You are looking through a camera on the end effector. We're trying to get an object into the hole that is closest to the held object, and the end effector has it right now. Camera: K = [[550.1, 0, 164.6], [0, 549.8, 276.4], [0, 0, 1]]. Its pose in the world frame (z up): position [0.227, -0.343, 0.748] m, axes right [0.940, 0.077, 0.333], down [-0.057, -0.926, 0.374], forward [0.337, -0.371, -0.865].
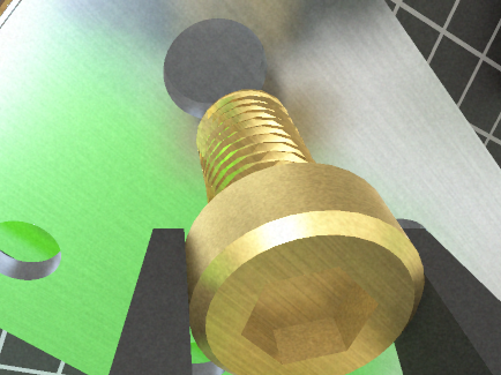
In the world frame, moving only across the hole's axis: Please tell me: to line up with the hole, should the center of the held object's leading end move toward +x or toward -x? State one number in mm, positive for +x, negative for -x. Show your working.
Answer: Move to the right ≈ -3.4 mm, along [0.87, 0.29, 0.40]
Move away from the viewer ≈ -12.9 mm, along [0.41, -0.88, -0.25]
x: -3.4 × 0.87 + -12.9 × 0.41 = -8.2 mm
So: -8.2

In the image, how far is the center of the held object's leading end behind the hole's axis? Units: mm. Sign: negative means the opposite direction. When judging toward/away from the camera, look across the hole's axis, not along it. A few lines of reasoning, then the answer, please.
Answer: Tip at x=242, y=134, hole at x=214, y=72
Gap along the axis ≈ 3.2 mm
Pushed straight in, it lands at x=241, y=126
Its miss has a component of 58.8 px away from the viewer
Scale that way ≈ 4.54 px/mm
Offset = 58.8 / 4.54 = 13.0 mm
So: +13.0

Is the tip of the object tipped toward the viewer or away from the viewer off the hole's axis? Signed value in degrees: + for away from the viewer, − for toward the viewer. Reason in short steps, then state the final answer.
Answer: If it were straight, the object would be seen about 31° from end-on
It's seen about 27° from end-on
Its tail end leans 31 - 27 = 4° toward the viewer, so its tip points away from the viewer
So: +4

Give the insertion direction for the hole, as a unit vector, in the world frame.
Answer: [0.28, 0.38, -0.88]

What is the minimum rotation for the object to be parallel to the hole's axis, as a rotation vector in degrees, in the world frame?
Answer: [5, -2, 1]

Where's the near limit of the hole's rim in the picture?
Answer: x=205, y=19

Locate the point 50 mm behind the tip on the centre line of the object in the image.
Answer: x=299, y=293

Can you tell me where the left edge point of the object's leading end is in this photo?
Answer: x=200, y=144

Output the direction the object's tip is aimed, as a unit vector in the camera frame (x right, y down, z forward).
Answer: [-0.05, -0.64, 0.77]

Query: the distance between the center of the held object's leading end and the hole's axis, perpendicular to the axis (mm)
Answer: 13.4 mm
